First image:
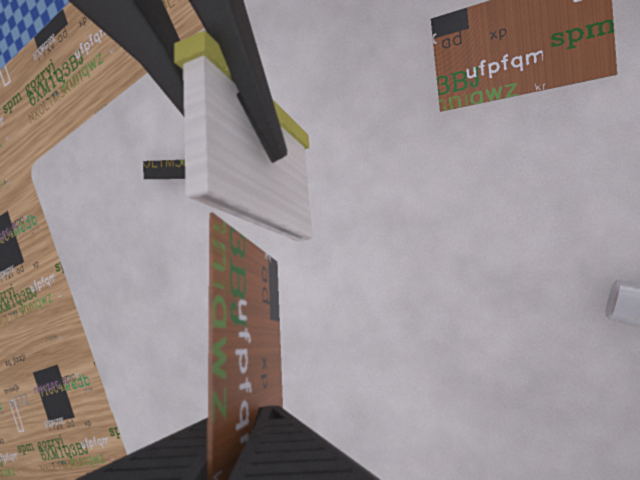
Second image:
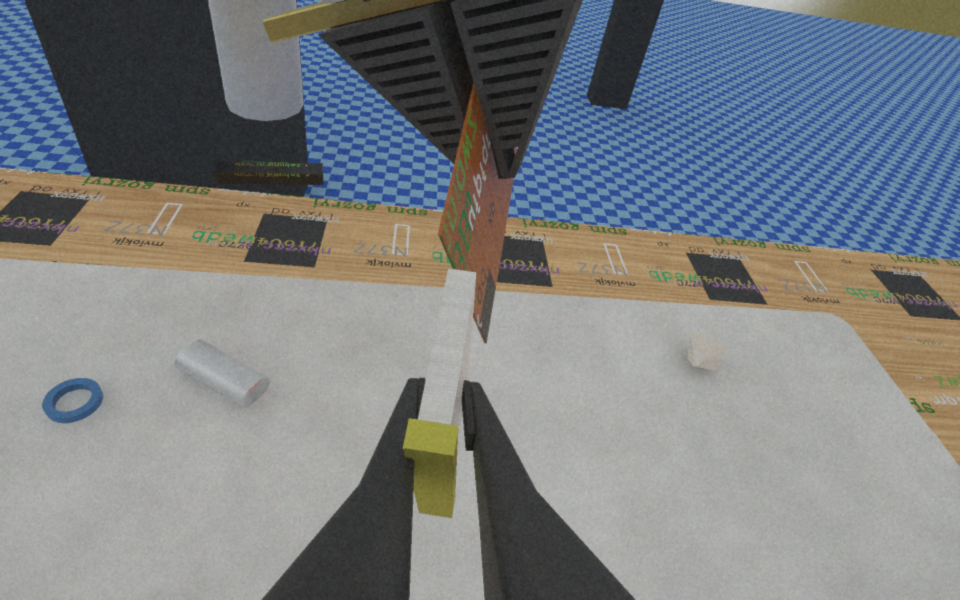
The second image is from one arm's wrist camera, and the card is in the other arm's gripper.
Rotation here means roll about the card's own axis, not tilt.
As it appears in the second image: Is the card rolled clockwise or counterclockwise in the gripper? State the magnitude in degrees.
clockwise, 6 deg
